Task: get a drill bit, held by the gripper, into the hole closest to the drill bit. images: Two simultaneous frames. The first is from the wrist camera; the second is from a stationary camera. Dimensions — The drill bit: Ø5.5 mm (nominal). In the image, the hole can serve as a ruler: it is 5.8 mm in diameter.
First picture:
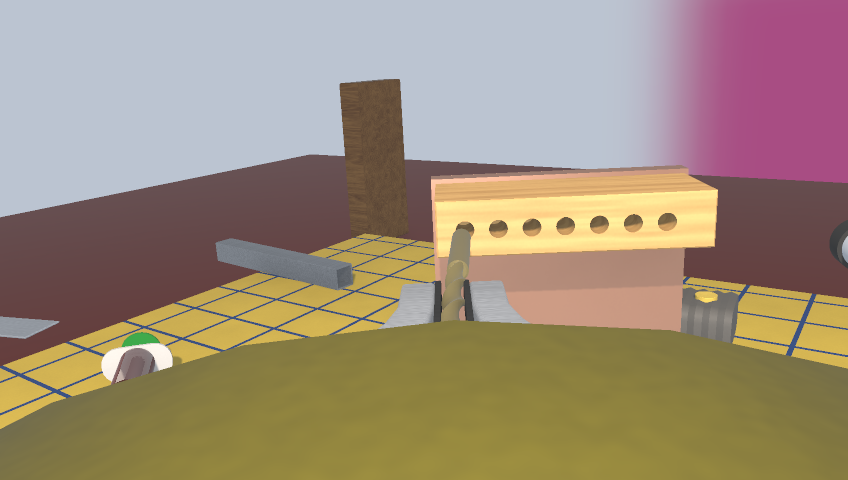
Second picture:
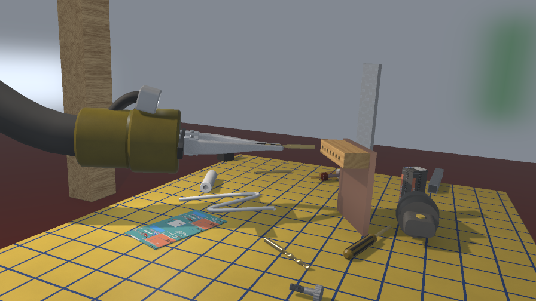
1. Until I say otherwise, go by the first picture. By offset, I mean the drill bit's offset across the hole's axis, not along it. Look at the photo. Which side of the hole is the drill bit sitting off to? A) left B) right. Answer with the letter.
A

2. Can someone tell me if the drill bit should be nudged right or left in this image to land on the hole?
It should be nudged right.

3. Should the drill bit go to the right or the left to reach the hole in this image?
The right

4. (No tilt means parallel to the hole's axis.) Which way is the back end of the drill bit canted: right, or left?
It's canted left.

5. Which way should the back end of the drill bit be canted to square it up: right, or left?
It should be canted right.

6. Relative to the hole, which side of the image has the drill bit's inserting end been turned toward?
Right
